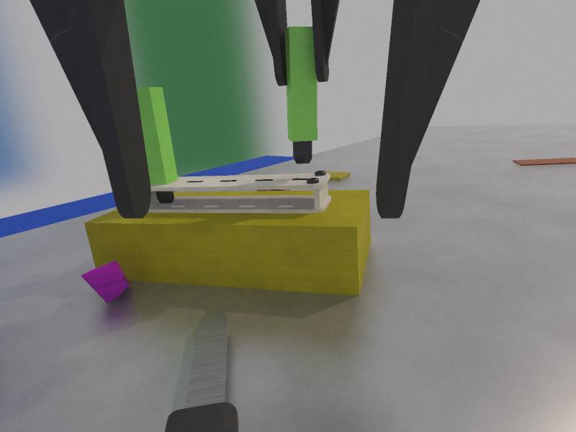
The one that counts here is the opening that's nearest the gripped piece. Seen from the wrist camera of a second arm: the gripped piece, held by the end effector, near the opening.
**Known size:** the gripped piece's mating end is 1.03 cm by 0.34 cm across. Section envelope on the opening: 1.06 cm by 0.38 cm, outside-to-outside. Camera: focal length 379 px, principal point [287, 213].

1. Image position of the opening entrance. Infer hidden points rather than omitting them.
[301, 179]
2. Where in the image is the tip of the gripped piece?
[302, 163]
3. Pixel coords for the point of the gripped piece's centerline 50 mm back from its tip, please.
[301, 68]
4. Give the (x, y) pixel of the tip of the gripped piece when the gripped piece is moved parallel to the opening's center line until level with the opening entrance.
[303, 176]
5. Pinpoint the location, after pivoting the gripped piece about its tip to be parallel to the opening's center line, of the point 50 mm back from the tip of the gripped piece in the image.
[295, 69]
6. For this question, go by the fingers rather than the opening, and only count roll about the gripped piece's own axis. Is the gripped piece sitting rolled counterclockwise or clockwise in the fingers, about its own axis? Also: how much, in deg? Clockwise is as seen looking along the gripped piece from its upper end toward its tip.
counterclockwise, 26°
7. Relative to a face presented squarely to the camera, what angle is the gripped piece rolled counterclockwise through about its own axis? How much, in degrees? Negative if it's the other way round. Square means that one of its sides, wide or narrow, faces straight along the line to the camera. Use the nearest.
12
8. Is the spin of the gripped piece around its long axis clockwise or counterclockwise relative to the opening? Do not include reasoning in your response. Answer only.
counterclockwise
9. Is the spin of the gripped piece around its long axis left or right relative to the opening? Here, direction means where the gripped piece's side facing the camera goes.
right
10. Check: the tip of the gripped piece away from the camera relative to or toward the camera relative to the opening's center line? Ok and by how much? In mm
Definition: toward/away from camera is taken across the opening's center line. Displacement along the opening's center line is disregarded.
Hard to tell from this view: probably between 5.0 mm away and 17.0 mm away. I'd look again from closer, or from another side.
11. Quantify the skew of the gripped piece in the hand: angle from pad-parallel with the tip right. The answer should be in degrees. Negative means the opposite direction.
-3
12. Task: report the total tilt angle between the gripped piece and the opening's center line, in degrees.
4°
